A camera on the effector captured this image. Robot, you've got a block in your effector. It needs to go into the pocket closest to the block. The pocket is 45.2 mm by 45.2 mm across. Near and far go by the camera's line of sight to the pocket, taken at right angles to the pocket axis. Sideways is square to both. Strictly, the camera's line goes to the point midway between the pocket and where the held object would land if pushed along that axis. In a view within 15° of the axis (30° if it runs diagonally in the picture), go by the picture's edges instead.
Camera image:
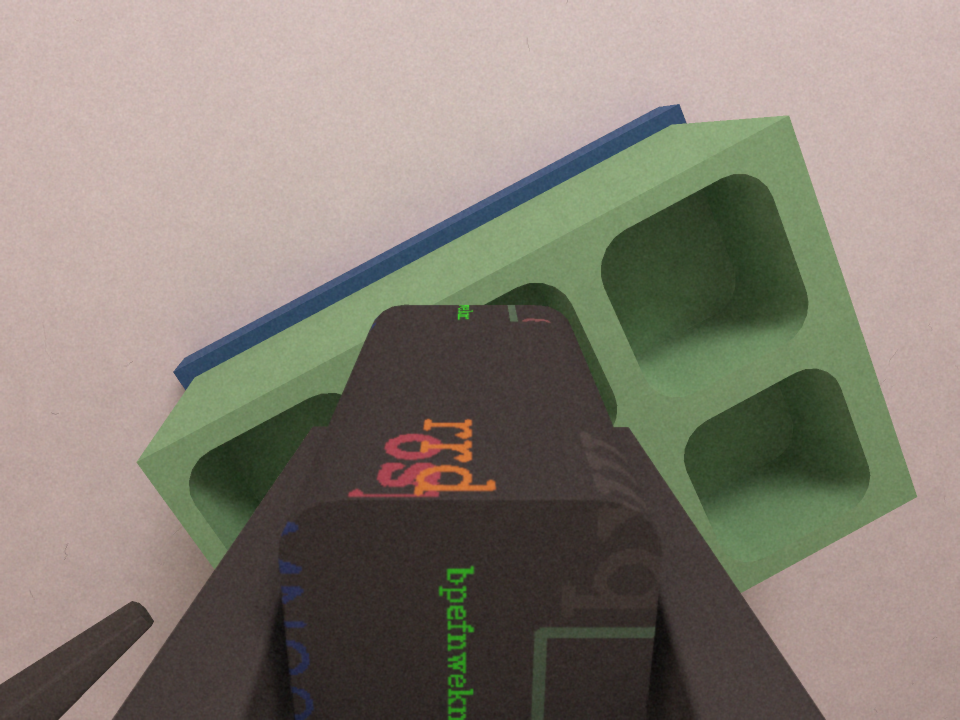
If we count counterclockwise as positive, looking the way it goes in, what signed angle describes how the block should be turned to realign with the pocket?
27°

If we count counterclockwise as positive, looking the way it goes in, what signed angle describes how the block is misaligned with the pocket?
-27°

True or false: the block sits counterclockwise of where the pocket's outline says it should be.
False.

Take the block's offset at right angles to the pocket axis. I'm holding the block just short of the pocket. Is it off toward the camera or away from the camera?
It's off toward the camera.

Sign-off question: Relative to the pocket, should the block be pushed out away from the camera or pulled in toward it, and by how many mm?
Out away from the camera, 14.9 mm

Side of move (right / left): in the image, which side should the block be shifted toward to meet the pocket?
Right

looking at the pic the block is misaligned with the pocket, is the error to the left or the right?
to the left

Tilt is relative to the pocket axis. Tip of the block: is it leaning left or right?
Right.

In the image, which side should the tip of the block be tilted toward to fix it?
Left

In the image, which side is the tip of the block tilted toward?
Right
